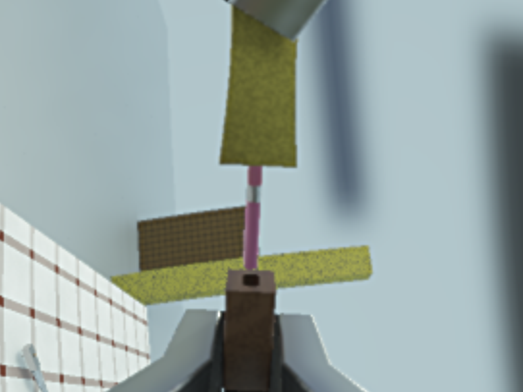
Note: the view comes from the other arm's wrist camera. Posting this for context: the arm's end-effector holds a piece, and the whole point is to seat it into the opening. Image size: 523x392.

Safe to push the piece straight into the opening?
Not yet. Turn the piece 4° clockwise, as seen from its back end. Then push it straight in.
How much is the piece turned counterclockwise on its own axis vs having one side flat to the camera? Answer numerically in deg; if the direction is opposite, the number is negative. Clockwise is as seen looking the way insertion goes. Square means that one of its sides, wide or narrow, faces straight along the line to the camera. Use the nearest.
4
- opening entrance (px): (250, 279)
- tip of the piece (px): (250, 264)
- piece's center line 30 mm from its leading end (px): (259, 92)
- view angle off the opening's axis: 73°
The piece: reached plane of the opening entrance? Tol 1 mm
no
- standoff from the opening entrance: 3 mm
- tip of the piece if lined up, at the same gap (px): (251, 264)
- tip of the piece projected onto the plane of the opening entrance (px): (249, 279)
